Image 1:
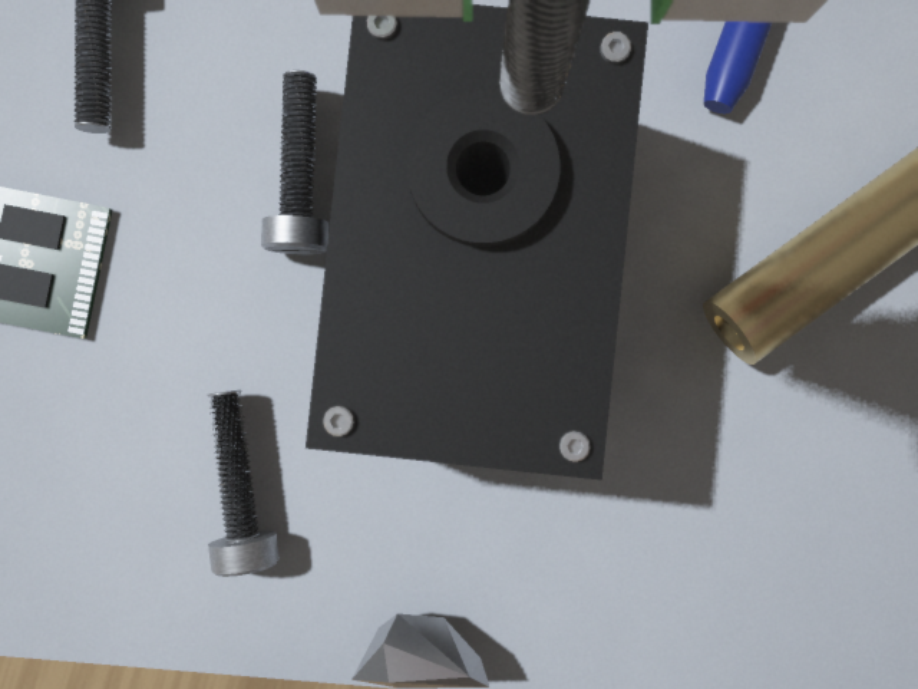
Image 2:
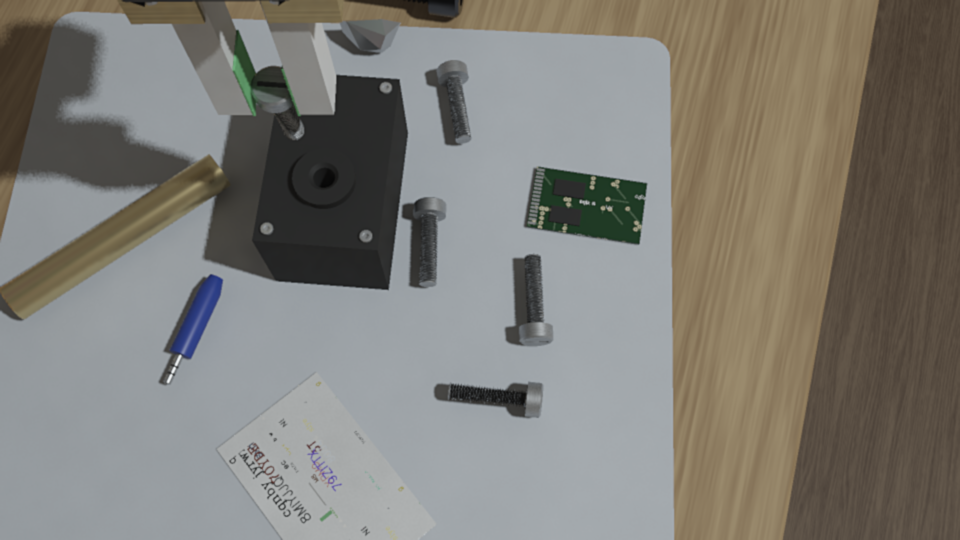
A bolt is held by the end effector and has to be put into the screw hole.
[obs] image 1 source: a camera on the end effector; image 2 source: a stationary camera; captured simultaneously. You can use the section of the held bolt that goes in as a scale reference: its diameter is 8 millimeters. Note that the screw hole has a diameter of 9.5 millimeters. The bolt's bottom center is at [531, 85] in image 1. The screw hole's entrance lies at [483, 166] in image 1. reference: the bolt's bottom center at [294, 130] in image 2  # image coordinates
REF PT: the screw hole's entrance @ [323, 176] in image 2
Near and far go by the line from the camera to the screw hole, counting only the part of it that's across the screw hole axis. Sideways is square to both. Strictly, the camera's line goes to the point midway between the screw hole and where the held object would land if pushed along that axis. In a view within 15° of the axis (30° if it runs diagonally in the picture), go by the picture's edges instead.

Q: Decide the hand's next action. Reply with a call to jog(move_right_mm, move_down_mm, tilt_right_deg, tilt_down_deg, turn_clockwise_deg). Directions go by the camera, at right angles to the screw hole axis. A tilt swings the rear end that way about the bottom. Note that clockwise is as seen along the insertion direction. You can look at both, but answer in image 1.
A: jog(-4.9, 0.1, 0, 5, 0)
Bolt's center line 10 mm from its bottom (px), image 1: [539, 45]
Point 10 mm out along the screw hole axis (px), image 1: [484, 151]
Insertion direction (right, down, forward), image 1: [0.00, 0.02, 1.00]
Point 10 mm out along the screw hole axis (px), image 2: [319, 165]
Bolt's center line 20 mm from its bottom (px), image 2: [283, 109]
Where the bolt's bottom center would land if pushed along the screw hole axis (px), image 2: [311, 176]
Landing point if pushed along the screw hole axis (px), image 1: [512, 165]
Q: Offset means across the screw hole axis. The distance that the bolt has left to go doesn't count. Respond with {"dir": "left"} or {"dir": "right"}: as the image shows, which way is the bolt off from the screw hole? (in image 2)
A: {"dir": "left"}
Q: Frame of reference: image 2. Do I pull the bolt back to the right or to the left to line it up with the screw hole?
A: right
